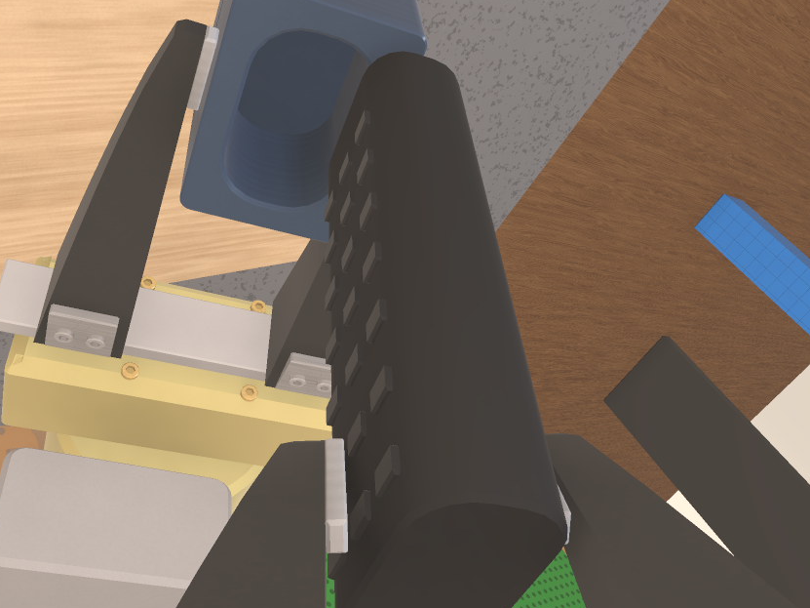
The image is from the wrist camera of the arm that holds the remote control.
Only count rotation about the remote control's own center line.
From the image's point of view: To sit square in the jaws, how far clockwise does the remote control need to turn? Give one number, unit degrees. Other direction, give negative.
-18.8
